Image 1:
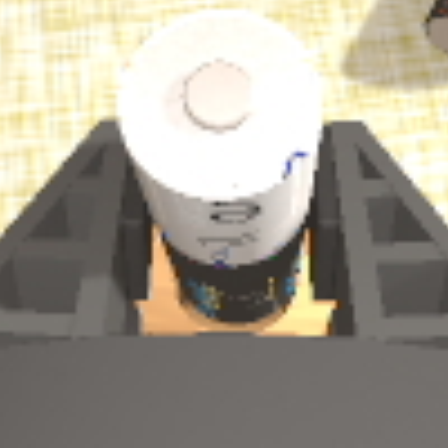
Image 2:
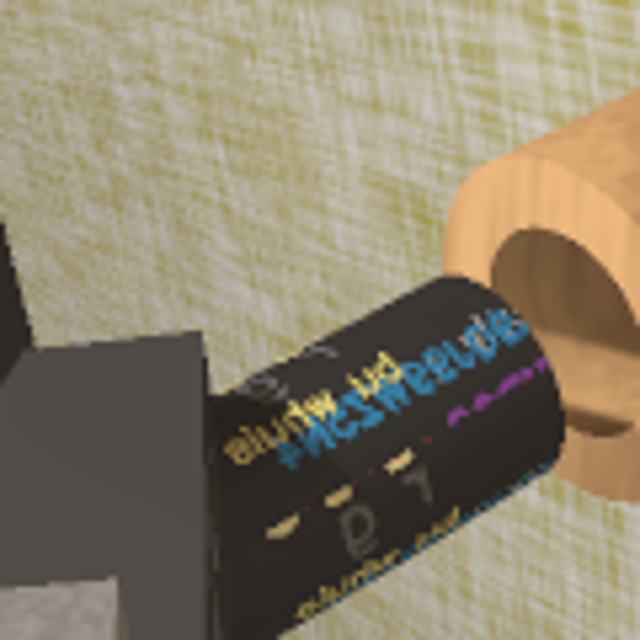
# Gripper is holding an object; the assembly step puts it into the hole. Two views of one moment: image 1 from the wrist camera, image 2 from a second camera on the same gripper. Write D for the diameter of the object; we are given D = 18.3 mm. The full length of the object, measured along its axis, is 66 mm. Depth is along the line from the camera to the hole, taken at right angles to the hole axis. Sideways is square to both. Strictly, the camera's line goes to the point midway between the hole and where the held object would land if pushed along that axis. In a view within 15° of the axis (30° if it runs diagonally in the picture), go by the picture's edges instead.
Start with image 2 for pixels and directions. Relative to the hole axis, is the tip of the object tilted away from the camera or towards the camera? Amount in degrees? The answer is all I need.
towards, 1°
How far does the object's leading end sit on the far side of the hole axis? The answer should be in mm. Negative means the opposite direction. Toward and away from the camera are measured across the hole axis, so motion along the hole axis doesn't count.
-0.2
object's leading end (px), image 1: (237, 264)
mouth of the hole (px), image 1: (235, 276)
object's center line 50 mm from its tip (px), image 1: (225, 154)
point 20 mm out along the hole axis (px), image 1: (236, 246)
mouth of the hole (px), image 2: (566, 334)
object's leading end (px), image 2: (490, 375)
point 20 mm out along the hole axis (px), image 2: (381, 437)
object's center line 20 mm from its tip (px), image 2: (292, 489)
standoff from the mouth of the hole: 8.6 mm
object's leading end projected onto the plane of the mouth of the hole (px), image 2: (566, 332)
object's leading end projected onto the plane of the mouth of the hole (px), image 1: (236, 276)
